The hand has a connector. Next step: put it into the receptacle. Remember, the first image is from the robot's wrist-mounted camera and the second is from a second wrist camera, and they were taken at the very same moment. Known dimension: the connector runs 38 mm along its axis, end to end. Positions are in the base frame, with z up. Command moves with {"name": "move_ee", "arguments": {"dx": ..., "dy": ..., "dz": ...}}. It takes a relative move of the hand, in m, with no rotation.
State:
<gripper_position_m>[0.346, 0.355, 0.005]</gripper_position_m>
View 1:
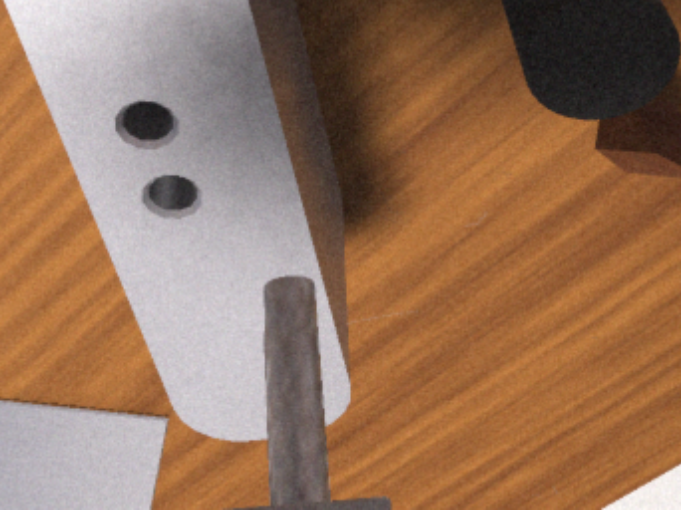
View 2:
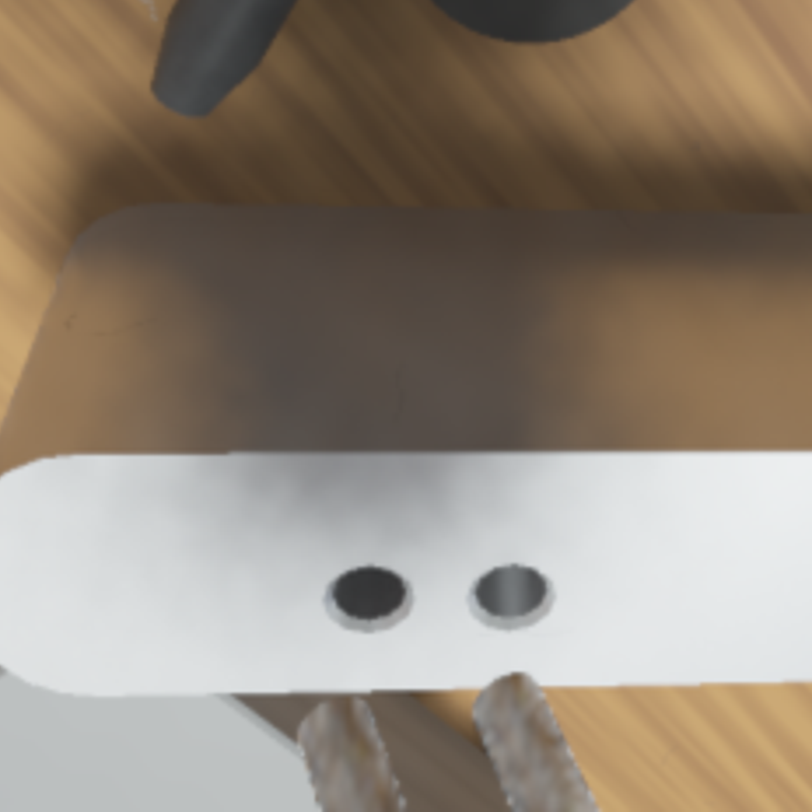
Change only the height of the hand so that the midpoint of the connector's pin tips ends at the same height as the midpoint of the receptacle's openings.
{"name": "move_ee", "arguments": {"dx": 0.000, "dy": 0.000, "dz": -0.025}}

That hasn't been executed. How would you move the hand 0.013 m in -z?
{"name": "move_ee", "arguments": {"dx": 0.000, "dy": 0.000, "dz": -0.013}}
